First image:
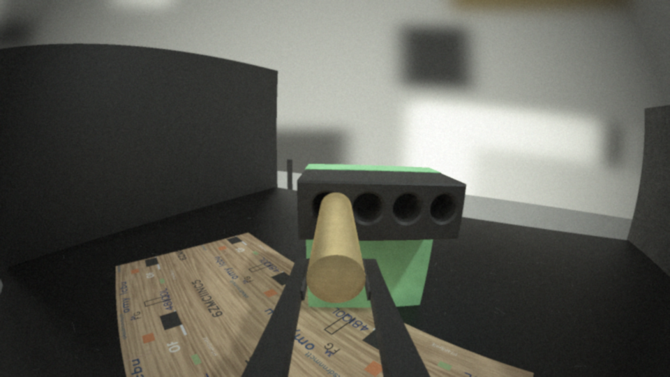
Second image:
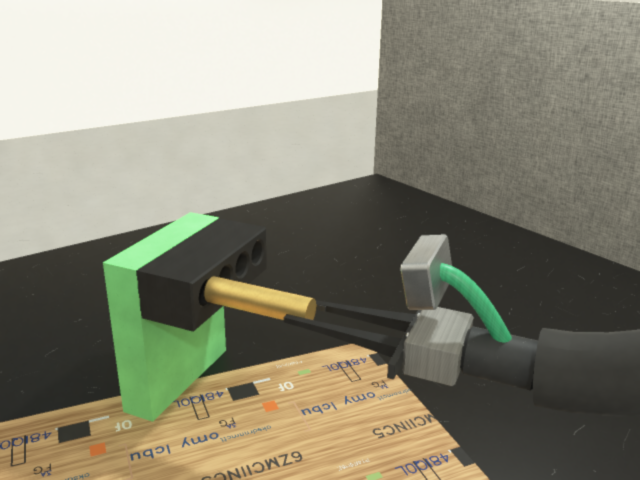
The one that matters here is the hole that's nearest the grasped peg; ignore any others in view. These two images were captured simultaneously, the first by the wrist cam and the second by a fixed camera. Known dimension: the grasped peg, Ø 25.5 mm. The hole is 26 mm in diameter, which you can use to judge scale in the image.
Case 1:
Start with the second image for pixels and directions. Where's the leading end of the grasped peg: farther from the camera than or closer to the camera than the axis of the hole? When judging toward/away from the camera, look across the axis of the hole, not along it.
farther
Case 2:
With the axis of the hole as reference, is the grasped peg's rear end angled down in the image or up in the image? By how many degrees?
0.0 degrees
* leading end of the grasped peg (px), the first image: [335, 207]
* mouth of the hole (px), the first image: [326, 207]
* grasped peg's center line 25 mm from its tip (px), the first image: [335, 217]
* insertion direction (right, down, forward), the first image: [0.00, -0.22, 0.97]
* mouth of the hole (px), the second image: [207, 293]
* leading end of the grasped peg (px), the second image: [211, 289]
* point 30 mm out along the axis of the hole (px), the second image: [234, 299]
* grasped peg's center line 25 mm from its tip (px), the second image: [234, 294]
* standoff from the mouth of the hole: 0.0001 m
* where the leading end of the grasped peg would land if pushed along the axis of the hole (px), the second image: [211, 289]
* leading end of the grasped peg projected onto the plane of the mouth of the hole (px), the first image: [335, 207]
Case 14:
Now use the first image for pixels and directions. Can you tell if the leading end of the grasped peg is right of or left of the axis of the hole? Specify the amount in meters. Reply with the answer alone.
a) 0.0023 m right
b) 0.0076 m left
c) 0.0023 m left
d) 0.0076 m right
d
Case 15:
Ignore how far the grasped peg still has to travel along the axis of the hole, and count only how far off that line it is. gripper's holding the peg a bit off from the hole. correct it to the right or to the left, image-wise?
to the left
